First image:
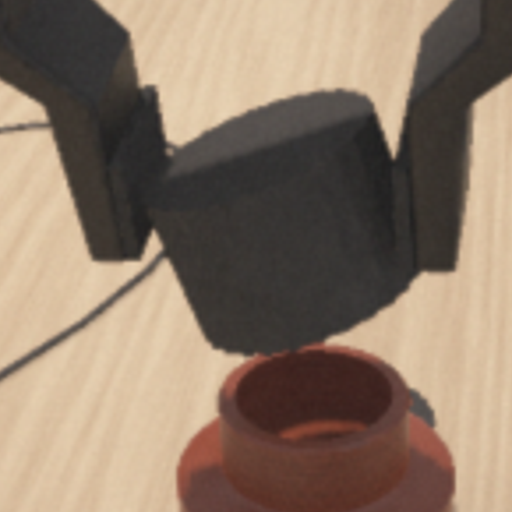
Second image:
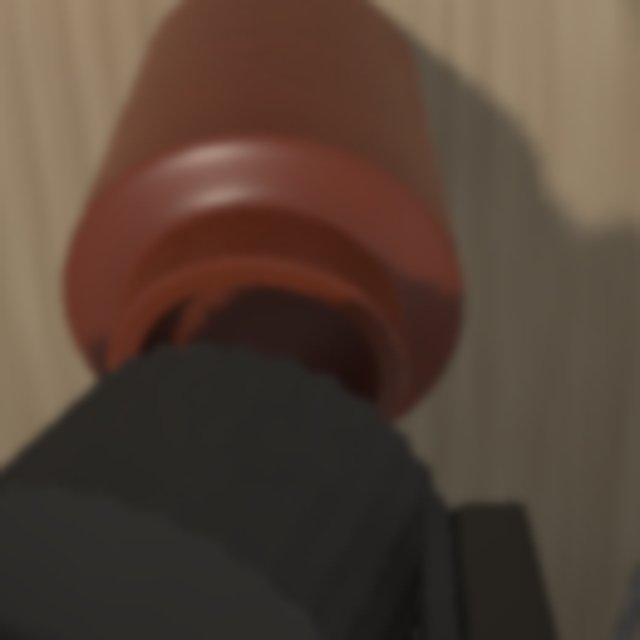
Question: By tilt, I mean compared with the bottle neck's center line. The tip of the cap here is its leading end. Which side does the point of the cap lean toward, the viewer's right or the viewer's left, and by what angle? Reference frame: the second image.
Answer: The viewer's right, 20°
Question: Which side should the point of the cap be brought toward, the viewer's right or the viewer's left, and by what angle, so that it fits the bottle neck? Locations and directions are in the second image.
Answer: The viewer's left, 20°
